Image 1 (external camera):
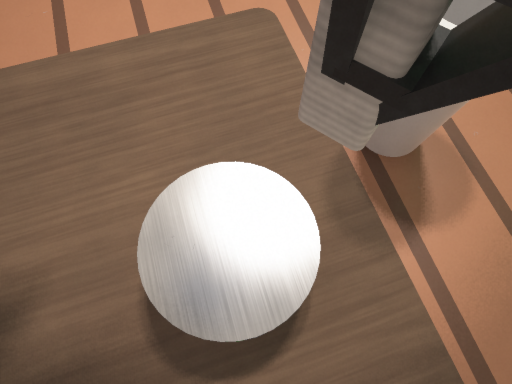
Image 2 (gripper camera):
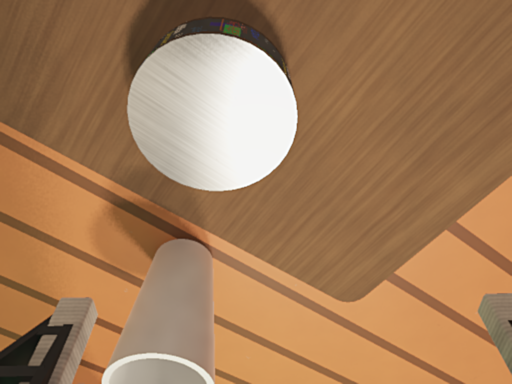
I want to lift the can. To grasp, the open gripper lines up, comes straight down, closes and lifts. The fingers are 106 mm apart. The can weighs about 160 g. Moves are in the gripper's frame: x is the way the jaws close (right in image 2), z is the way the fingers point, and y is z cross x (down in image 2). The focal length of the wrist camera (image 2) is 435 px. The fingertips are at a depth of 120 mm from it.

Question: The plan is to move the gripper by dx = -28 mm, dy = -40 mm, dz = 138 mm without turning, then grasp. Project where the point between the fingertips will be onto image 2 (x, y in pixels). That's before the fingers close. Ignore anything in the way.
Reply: (214, 32)

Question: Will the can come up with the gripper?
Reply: No
